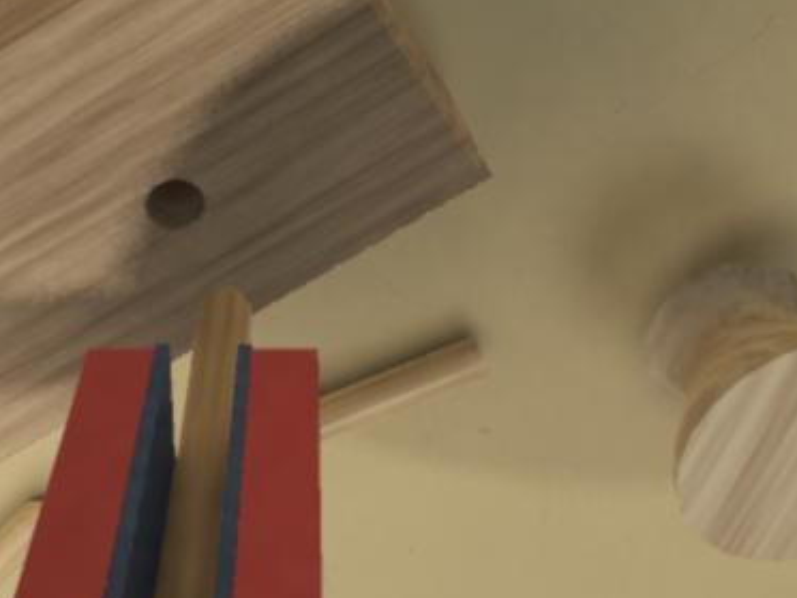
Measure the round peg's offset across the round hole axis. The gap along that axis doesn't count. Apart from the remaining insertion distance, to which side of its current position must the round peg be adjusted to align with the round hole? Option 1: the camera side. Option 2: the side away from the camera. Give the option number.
1
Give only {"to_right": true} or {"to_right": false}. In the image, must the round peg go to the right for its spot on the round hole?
{"to_right": false}
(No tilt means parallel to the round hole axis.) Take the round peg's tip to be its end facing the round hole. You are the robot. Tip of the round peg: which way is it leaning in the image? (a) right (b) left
a
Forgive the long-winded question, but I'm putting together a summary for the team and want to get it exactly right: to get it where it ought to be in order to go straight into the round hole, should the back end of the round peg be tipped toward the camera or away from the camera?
Away
